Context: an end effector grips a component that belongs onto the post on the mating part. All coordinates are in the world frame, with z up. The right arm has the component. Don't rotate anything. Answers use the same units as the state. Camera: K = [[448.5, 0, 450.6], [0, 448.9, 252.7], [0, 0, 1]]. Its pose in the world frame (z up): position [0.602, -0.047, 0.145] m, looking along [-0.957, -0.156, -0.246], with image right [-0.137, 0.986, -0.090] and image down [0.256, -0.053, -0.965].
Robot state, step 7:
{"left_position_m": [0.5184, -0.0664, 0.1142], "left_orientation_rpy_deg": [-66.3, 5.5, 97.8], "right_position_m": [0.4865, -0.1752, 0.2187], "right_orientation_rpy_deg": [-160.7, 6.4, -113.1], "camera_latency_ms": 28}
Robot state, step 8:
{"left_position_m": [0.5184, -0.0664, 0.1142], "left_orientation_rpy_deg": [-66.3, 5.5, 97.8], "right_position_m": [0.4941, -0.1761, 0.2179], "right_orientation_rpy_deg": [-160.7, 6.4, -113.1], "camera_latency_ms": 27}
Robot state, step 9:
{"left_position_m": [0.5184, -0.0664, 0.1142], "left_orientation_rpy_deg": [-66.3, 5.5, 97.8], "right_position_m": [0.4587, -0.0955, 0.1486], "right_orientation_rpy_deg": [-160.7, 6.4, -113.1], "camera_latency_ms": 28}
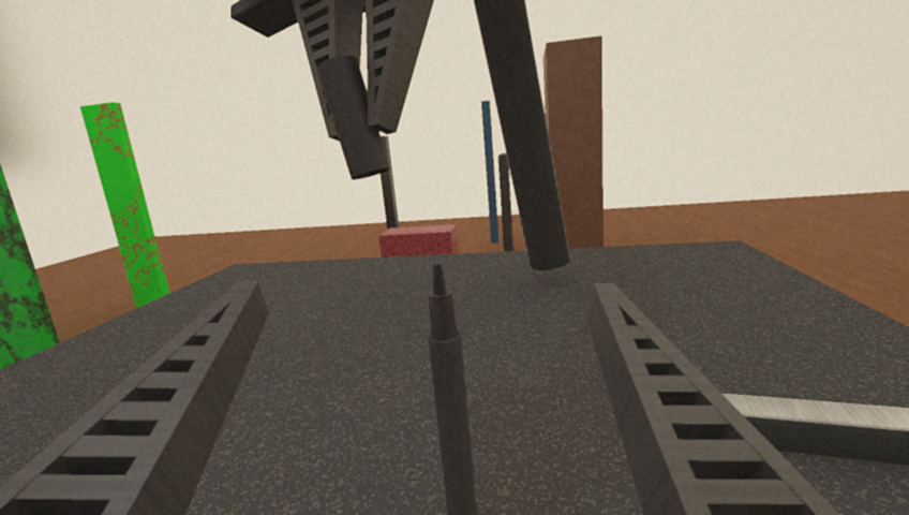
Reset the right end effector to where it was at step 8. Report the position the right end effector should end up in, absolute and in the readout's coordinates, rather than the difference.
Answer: [0.4941, -0.1761, 0.2179]

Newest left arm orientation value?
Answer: [-66.3, 5.5, 97.8]

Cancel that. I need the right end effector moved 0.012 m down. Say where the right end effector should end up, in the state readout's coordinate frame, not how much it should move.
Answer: [0.4587, -0.0955, 0.1366]

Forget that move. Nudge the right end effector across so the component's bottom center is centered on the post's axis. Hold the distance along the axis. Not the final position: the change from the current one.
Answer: [0.0054, 0.0194, 0.0000]
